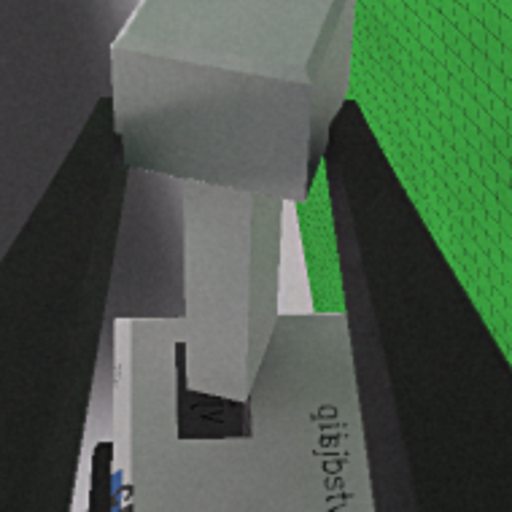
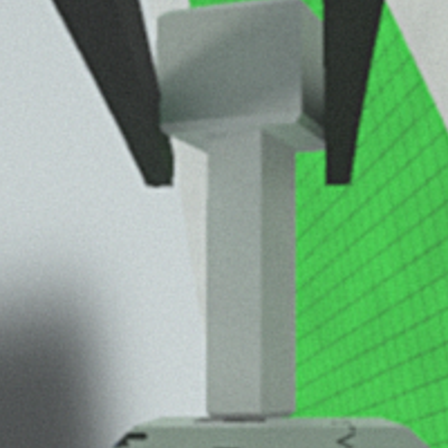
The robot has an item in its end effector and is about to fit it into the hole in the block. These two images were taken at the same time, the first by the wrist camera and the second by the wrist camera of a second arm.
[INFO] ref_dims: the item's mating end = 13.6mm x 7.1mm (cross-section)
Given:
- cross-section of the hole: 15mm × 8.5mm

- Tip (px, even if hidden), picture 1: [232, 358]
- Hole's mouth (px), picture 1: [212, 388]
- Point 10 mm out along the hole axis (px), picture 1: [212, 332]
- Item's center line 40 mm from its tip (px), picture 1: [237, 95]
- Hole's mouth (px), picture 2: [230, 420]
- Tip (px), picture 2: [252, 417]
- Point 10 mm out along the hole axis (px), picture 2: [230, 338]
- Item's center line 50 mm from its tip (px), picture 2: [254, 33]
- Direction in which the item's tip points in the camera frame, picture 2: [0.00, 1.00, 0.05]
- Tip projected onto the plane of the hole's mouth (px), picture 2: [252, 418]
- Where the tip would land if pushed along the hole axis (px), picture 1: [232, 358]
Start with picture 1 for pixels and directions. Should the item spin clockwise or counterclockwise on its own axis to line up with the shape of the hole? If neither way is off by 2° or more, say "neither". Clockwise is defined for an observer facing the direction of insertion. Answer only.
Counterclockwise
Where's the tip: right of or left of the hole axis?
Right
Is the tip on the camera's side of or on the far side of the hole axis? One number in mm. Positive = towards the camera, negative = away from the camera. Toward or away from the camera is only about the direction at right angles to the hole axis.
-4.7
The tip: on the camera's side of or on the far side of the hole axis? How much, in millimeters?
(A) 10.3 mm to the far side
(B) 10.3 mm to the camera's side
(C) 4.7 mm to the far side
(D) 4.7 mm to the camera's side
C
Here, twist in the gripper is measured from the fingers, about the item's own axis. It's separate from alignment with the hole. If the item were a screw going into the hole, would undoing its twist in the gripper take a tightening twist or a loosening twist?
It would take a loosening twist of 16 degrees.
